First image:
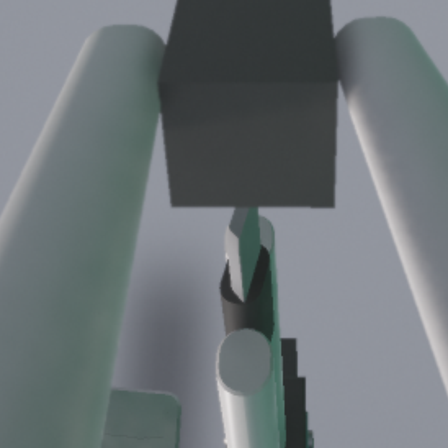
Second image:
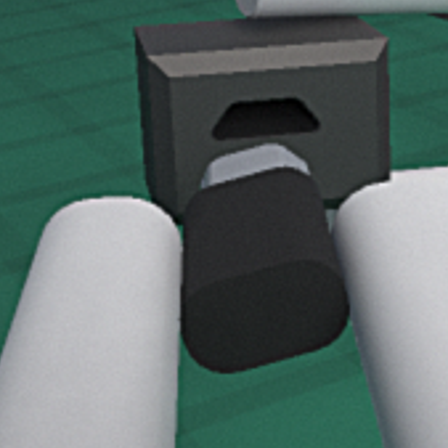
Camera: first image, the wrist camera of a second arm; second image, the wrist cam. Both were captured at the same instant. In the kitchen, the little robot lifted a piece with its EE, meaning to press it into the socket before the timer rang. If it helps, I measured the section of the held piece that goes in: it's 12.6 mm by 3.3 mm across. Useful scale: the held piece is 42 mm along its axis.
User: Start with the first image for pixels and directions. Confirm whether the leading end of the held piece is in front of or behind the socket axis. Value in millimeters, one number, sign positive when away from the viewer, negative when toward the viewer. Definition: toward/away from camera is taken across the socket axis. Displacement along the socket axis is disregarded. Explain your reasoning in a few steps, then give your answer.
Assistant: The first image: tip at (239, 215), socket at (240, 139)
The second image: tip at (247, 161), socket at (265, 118)
Let g be the gap along the axis, d the offset away from the first image's camera, and s the offset to the right in the first image
s ≈ -0.9 mm
In the first image it looks 13.5 mm out along the axis: 0.76 g - 0.65 d = 13.5
In the second image it looks -4.4 mm across the axis (right is positive): -0.8 d - 0.6 s = -4.4
Solving: g = 23.0 mm, d = 6.2 mm
Answer: +6.2
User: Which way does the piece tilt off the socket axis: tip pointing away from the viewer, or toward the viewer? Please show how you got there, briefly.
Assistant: Tip at (239, 215)
30 mm back along its center line: (248, 306)
If it were straight, that would be at (245, 324)
The difference has a component of 16.1 px away from the viewer
At about 4.2 px/mm, that's 16.1 / 4.2 = 3.8 mm
Its tail end leans asin(3.8 / 30) = 7° that way, so its tip points toward the viewer
Answer: toward
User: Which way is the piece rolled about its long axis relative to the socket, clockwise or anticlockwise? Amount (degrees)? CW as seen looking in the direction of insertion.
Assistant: anticlockwise, 13 deg
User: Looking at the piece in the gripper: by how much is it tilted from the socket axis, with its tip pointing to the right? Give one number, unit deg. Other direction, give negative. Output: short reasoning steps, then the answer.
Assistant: Tip at (239, 215)
30 mm back along its center line: (248, 306)
If it were straight, that would be at (245, 324)
The difference has a component of 4.0 px to the right
At about 4.92 px/mm, that's 4.0 / 4.92 = 0.8 mm
Its tail end leans asin(0.8 / 30) = 2° that way, so its tip points to the left
Answer: -2
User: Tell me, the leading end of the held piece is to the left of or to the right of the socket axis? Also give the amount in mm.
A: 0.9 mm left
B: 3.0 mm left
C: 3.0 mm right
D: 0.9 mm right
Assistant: A
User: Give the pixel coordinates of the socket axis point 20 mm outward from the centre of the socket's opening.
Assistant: (245, 228)
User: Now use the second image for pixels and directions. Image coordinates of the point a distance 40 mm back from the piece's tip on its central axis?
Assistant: (263, 305)
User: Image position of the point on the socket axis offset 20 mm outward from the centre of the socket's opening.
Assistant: (296, 160)
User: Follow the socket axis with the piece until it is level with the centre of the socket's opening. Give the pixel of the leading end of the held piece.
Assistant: (218, 112)
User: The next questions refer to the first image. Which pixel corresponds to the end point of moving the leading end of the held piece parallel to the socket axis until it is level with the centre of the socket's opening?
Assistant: (234, 115)
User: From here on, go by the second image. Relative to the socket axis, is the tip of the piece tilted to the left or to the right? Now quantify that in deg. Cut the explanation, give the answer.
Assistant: right, 7 deg
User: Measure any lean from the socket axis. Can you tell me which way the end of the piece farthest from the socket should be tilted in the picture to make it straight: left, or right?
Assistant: Right
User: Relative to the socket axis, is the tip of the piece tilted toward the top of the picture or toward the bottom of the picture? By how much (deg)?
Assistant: up, 1 deg
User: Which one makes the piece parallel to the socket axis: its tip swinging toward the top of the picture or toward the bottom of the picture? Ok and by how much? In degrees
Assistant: down, 1 deg
